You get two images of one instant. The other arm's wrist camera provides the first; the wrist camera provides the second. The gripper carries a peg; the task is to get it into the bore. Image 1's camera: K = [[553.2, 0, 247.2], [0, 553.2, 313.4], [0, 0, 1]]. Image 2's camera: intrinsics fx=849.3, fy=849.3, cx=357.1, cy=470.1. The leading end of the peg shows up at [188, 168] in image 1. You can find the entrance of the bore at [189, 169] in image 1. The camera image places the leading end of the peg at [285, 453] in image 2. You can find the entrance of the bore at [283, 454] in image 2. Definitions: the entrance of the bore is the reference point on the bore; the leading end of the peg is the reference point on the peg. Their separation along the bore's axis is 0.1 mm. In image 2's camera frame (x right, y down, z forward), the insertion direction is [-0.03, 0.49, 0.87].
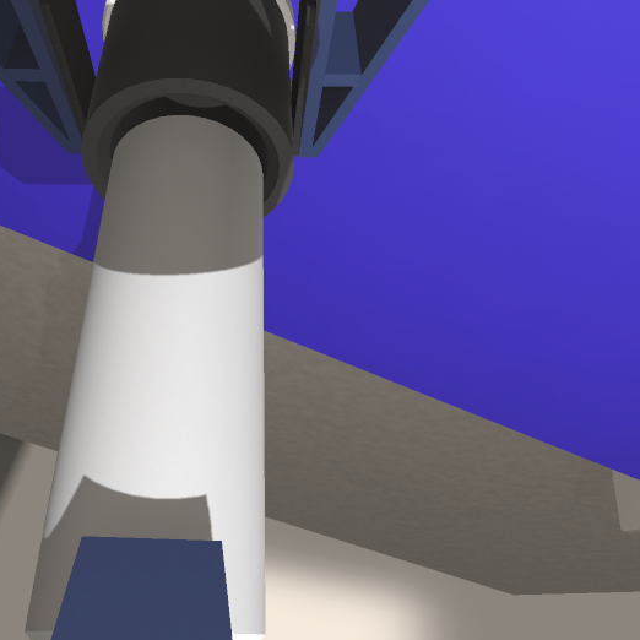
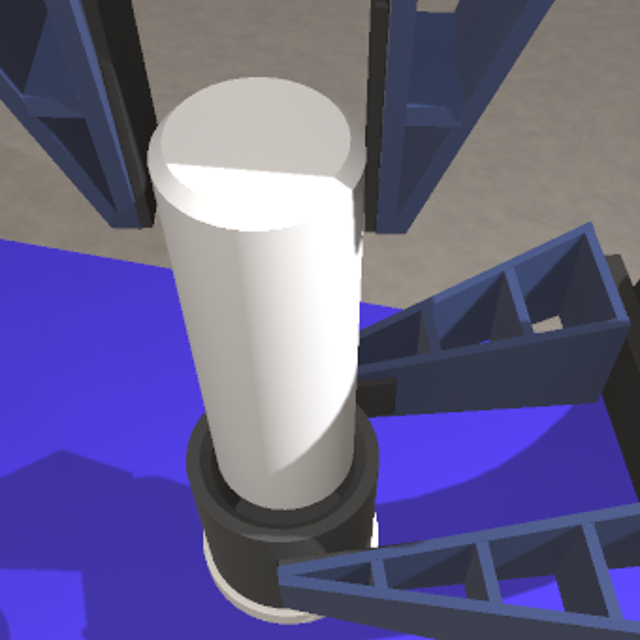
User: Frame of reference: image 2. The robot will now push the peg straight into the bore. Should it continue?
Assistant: Yes. It's lined up and straight, so push it straight in.
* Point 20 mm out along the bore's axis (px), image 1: [181, 256]
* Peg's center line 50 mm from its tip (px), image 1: [166, 428]
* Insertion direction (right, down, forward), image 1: [0.01, -0.86, 0.51]
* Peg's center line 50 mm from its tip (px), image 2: [270, 285]
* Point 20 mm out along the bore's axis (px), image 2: [277, 398]
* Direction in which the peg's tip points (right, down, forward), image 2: [-0.03, 0.49, 0.87]
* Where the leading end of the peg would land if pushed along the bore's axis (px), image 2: [286, 454]
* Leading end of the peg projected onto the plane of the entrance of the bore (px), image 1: [189, 167]
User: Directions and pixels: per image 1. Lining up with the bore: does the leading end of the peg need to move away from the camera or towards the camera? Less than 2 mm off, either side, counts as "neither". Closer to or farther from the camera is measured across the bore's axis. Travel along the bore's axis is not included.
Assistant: neither
